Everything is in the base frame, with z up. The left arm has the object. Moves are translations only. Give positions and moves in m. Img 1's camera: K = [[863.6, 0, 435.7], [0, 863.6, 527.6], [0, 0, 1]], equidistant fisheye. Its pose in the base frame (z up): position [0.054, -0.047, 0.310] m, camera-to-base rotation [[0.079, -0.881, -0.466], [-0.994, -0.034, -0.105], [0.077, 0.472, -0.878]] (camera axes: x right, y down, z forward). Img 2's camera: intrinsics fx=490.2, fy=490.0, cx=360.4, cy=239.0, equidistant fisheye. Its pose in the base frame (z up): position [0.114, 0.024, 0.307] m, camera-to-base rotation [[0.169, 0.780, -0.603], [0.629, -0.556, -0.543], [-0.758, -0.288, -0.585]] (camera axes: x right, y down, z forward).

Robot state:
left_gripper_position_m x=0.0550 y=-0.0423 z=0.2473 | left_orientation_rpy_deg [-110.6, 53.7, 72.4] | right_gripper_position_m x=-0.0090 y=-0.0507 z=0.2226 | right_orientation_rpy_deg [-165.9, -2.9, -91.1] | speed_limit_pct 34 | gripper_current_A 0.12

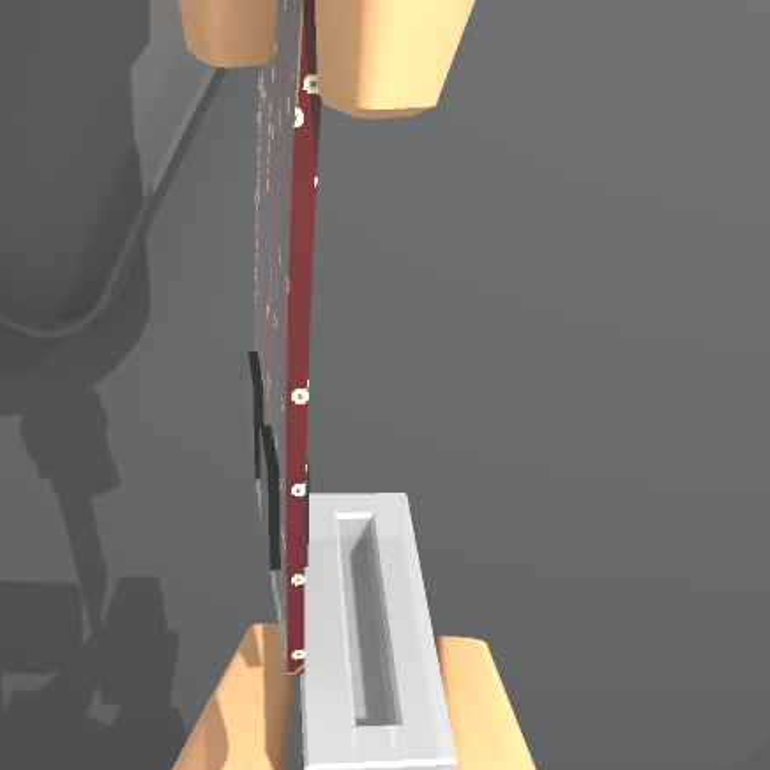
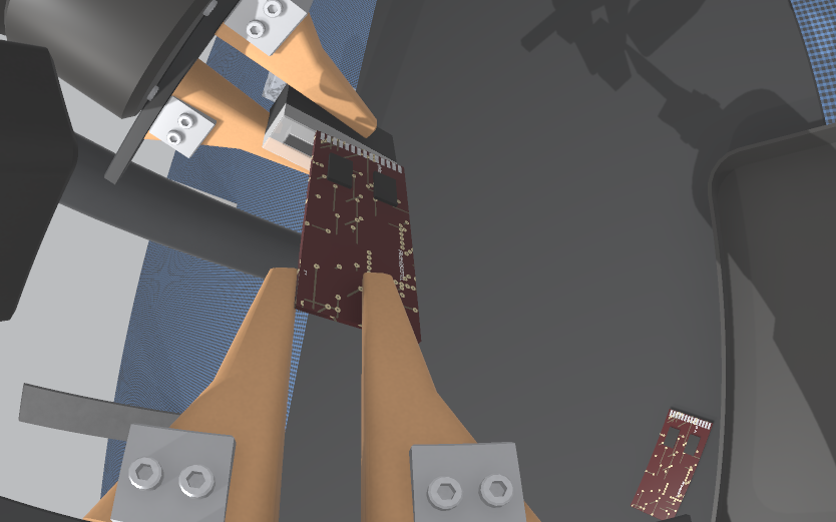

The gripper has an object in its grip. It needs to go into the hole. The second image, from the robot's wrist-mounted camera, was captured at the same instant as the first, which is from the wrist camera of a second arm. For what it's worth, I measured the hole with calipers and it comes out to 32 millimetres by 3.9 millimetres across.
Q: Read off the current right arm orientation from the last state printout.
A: [-165.9, -2.9, -91.1]
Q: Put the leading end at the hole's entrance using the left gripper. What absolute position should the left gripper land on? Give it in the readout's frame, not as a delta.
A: x=0.0532 y=-0.0518 z=0.2508
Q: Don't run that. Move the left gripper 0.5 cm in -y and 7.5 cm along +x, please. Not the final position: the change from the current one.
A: x=0.0750 y=-0.0050 z=0.0000
